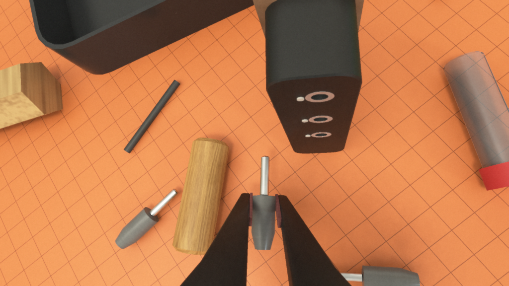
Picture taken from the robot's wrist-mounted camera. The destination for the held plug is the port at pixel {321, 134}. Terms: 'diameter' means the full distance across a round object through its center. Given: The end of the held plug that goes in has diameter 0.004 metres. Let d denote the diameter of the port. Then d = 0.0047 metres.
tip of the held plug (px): [265, 156]
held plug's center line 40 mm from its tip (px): [262, 248]
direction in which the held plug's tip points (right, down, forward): [0.04, -0.97, 0.23]
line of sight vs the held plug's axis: 79°
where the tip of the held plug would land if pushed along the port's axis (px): [265, 147]
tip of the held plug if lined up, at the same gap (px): [321, 145]
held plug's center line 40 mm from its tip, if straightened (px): [266, 248]
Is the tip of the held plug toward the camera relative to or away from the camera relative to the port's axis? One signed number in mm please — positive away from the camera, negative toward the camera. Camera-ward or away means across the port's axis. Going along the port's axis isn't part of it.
20.0
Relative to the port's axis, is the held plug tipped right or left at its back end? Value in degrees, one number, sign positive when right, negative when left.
-2
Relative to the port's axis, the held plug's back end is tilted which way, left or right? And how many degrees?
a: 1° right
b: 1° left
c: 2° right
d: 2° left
d
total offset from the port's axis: 30.9 mm
